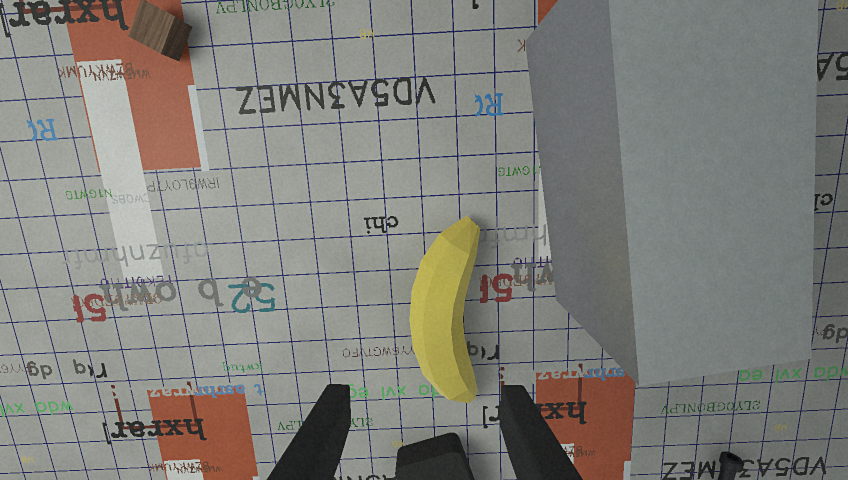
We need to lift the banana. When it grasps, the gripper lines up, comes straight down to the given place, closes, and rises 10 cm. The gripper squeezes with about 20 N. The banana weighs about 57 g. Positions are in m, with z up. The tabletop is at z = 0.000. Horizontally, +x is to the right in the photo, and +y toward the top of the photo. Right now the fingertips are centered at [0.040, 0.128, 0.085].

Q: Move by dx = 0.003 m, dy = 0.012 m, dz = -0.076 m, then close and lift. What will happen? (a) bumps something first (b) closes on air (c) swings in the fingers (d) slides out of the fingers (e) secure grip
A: e

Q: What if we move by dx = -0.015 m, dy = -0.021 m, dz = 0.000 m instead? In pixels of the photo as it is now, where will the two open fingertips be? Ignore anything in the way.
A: [318, 448] and [463, 449]

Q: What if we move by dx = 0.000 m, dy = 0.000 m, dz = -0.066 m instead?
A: [372, 334] and [478, 334]

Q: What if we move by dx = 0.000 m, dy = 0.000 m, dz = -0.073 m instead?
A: [374, 329] and [476, 329]
